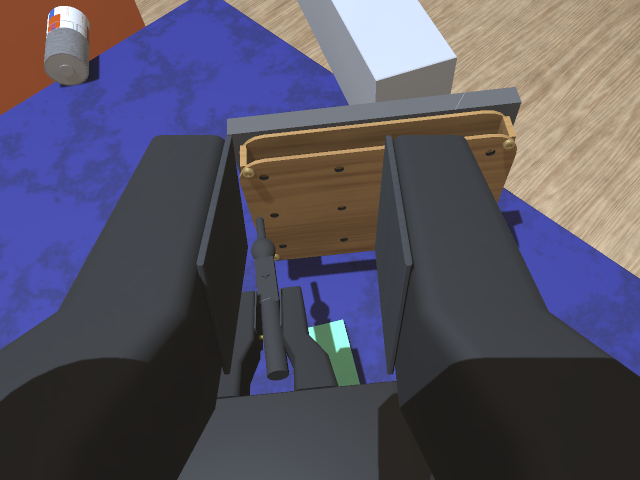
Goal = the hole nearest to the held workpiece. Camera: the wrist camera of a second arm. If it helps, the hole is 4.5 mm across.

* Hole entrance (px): (274, 215)
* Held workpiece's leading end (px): (259, 219)
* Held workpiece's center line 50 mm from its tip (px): (269, 304)
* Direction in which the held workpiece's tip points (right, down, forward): [-0.16, -0.77, 0.62]
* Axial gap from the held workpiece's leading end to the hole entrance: 7.4 mm
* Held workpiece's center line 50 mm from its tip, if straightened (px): (262, 313)
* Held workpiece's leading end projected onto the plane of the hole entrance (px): (259, 206)
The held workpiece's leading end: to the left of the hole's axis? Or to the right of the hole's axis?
Left
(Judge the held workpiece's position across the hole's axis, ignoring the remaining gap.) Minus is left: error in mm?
-7.5 mm
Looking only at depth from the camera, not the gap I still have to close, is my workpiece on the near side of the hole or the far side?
It's on the near side.
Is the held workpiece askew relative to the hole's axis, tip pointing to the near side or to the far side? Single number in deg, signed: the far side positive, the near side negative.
9
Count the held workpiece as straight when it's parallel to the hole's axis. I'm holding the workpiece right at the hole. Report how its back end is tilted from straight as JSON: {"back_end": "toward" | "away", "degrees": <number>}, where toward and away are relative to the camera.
{"back_end": "toward", "degrees": 9}
